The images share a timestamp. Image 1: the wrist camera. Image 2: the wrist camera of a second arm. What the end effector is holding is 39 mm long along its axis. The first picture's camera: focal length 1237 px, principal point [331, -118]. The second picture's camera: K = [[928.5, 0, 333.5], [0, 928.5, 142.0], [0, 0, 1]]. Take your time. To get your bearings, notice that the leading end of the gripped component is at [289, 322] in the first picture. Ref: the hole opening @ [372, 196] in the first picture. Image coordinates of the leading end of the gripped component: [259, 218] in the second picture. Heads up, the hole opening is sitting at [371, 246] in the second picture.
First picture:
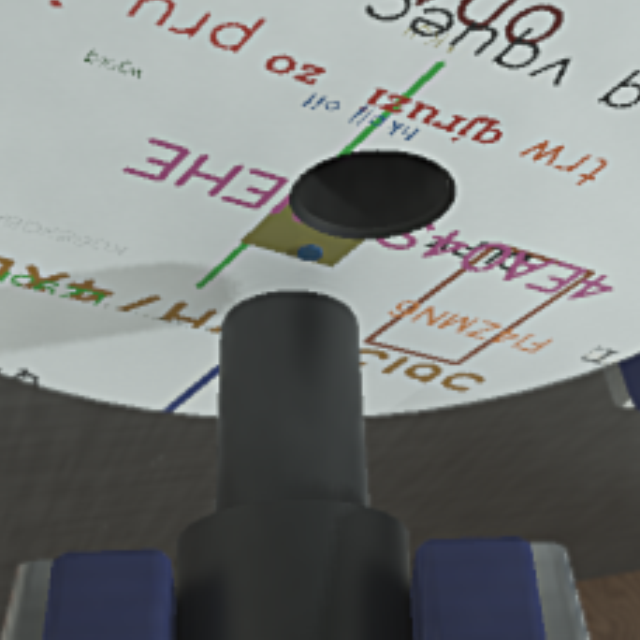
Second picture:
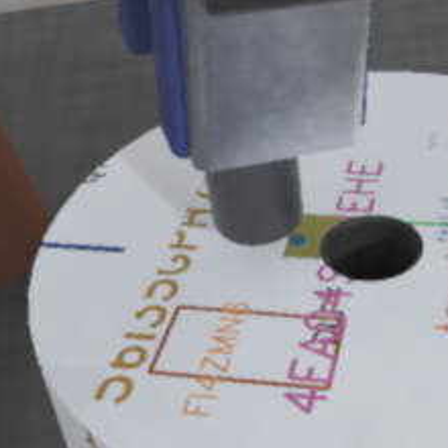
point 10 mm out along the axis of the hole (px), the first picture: [381, 322]
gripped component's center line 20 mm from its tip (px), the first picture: [293, 598]
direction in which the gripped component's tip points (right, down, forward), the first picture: [-0.04, -0.70, 0.71]
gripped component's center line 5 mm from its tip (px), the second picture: [254, 185]
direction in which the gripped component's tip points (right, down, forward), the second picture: [0.07, 0.83, 0.55]
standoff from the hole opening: 4 mm
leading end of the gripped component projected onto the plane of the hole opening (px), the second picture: [262, 243]
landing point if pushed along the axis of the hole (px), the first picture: [288, 276]

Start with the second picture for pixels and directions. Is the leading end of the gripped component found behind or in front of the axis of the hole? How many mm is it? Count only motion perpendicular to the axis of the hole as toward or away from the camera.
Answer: behind, 3 mm

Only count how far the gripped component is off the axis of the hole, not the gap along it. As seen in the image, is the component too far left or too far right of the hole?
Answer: Too far left

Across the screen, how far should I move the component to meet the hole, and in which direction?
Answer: 13 mm to the right

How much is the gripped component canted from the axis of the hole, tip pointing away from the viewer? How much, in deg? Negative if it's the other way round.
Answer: 0
